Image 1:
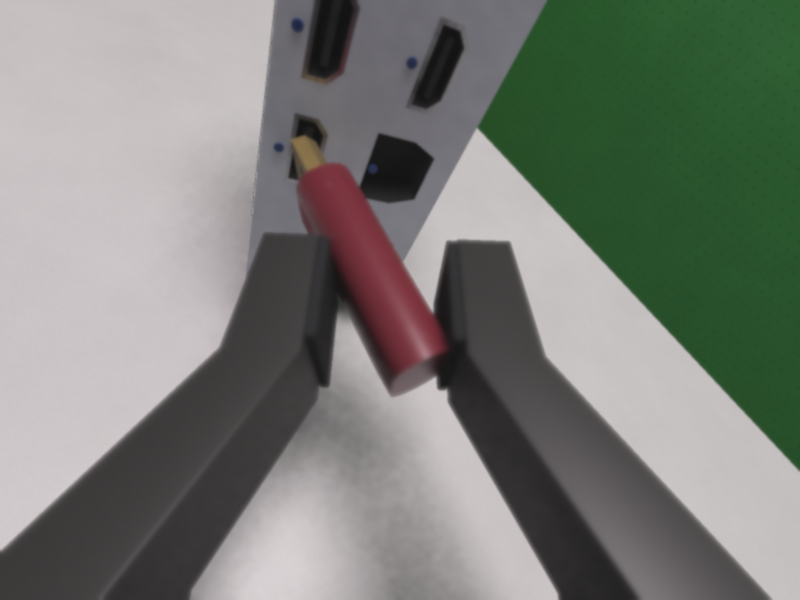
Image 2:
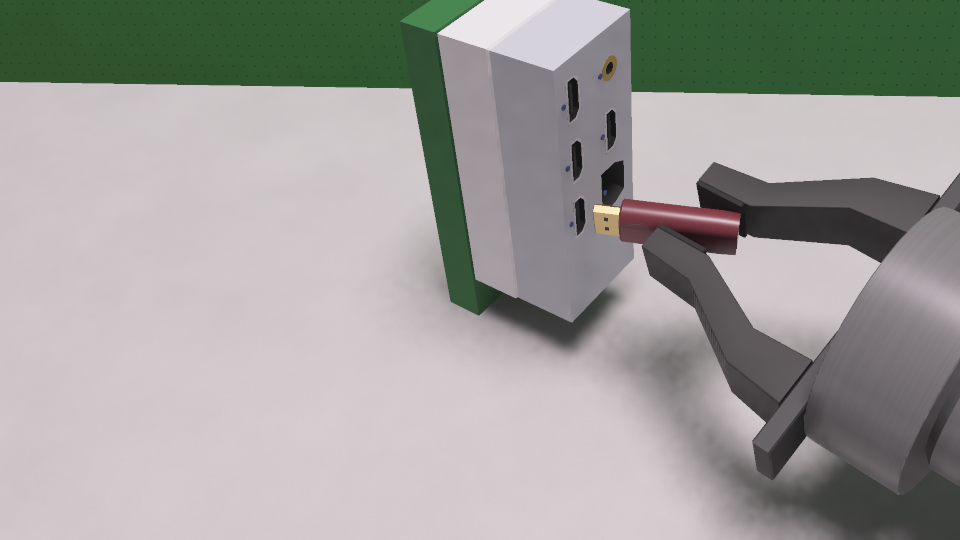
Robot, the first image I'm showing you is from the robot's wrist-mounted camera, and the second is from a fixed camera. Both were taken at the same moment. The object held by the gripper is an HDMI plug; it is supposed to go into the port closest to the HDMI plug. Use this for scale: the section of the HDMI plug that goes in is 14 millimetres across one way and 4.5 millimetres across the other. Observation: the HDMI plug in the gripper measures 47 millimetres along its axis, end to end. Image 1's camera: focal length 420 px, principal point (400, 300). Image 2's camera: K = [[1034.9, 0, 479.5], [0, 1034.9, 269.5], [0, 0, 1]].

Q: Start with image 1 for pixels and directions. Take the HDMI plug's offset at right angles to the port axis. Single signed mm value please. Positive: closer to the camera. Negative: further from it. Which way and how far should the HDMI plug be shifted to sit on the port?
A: -2.1
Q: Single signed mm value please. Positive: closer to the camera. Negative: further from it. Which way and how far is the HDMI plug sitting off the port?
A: 2.1
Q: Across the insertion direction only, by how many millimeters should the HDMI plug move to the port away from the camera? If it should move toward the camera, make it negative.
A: +2.1 mm
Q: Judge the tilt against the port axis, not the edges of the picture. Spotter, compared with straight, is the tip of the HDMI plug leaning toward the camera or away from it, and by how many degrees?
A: Toward the camera, 6°
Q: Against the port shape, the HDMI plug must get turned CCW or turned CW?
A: CW
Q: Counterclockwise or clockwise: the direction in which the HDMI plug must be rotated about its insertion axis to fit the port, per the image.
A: clockwise
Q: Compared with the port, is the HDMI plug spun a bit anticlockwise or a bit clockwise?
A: anticlockwise
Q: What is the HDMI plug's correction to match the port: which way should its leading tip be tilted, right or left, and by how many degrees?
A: Right, 22 degrees
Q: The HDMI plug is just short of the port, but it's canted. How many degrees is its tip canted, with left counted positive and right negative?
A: +22°
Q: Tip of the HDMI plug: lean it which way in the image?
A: Right
